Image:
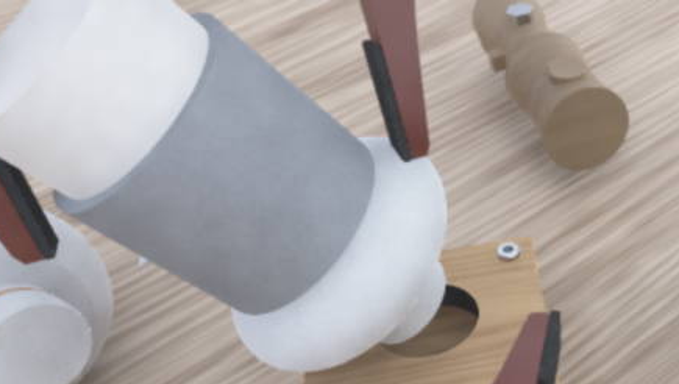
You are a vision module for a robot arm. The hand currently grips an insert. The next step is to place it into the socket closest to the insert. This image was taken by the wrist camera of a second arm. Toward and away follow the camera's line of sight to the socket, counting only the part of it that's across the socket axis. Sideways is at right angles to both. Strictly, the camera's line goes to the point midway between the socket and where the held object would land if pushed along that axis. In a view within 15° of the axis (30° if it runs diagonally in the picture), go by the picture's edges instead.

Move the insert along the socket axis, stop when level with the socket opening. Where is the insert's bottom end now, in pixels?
(414,318)
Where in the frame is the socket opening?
(427,319)
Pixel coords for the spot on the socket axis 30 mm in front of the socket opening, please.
(386,197)
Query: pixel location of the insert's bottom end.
(408,301)
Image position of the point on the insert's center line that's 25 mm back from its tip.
(307,230)
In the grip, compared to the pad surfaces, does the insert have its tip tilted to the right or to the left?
right
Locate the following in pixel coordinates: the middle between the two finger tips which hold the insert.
(239,201)
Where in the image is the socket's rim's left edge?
(376,334)
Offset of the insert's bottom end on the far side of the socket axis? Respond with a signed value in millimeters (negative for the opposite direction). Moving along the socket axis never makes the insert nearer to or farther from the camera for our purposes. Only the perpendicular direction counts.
1.4
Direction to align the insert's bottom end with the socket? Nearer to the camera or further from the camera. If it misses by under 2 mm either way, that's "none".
none
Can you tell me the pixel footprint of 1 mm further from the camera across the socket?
3.4
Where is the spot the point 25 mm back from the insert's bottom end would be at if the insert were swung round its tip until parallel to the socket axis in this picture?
(372,197)
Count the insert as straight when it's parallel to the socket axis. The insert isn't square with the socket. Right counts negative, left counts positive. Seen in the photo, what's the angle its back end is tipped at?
29°
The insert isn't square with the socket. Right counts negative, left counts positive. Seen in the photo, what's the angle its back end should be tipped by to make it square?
-29°
